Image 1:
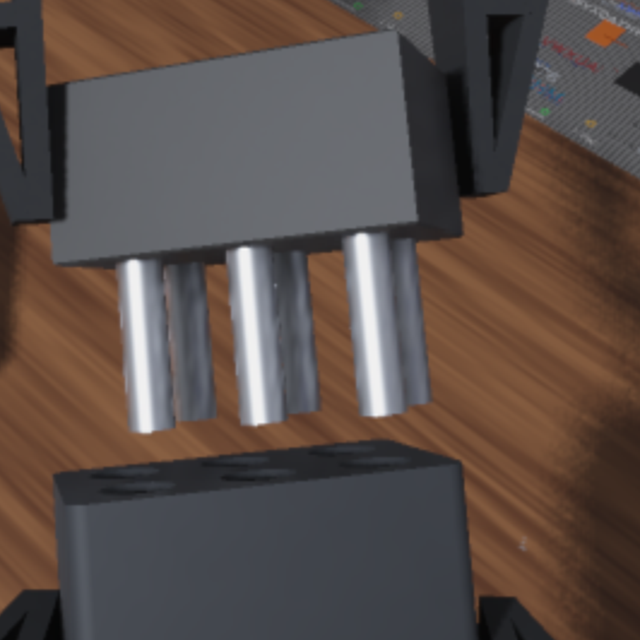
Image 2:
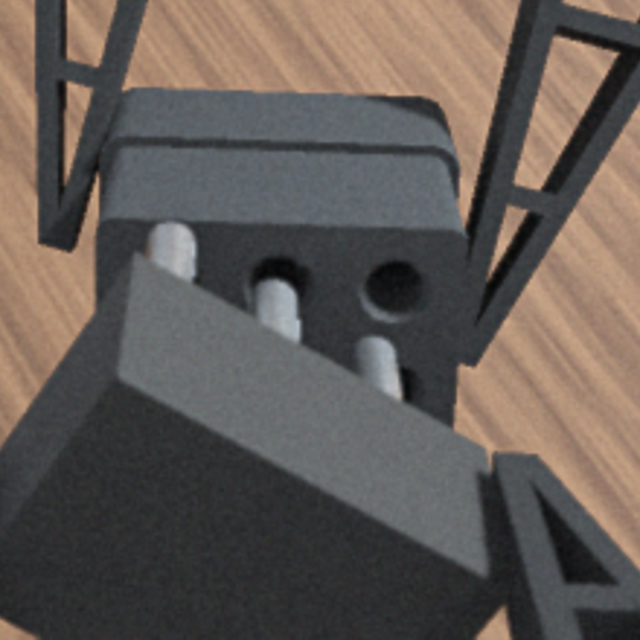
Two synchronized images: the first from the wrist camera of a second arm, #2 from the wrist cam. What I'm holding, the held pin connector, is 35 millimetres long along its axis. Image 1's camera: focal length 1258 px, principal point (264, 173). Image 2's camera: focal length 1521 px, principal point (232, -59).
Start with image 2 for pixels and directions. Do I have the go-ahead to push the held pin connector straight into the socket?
No. Roll the held pin connector 31 degrees counterclockwise, as seen from its rear end. Move the held pin connector 3.8 mm right and 2.2 mm farther from the camera. Then guide it straight in.
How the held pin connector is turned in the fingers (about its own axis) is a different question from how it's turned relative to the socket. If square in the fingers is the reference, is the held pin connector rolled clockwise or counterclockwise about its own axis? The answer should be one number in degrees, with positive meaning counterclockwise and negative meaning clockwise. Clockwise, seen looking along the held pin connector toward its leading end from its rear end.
-31
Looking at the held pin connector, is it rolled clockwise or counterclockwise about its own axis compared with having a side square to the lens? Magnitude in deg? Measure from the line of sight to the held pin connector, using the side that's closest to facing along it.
32 degrees clockwise
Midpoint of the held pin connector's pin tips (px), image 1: (283, 416)
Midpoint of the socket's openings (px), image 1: (246, 468)
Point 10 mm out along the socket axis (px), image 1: (238, 370)
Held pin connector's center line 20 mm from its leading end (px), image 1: (265, 223)
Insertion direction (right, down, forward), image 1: [0.08, 0.99, -0.10]
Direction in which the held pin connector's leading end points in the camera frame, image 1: [0.09, 0.99, -0.13]
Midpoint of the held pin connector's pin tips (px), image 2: (240, 344)
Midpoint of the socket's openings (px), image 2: (277, 337)
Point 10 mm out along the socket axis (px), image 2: (278, 391)
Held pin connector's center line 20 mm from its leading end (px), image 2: (238, 471)
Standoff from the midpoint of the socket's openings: 5.0 mm
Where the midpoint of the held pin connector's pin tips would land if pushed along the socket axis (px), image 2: (241, 318)
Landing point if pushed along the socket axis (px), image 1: (287, 466)
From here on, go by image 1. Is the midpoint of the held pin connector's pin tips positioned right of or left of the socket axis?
Right
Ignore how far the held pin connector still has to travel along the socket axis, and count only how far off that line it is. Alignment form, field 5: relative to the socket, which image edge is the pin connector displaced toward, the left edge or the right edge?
Right edge
